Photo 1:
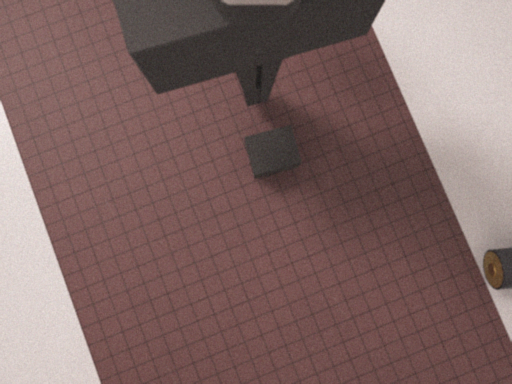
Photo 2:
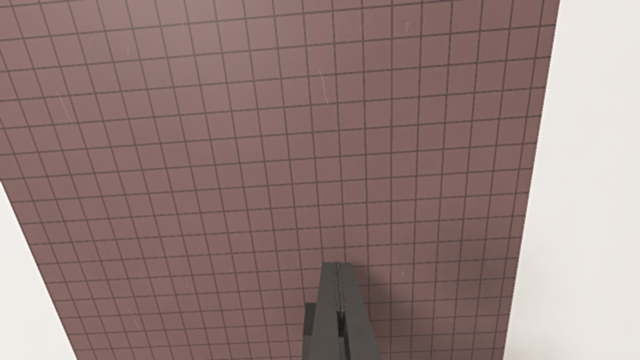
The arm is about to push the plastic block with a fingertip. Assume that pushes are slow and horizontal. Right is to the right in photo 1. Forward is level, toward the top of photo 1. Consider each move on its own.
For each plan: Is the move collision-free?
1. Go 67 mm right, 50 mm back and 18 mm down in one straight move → No.
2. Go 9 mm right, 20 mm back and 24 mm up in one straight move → Yes.
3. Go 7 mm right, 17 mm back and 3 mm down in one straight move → Yes.
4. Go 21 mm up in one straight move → Yes.
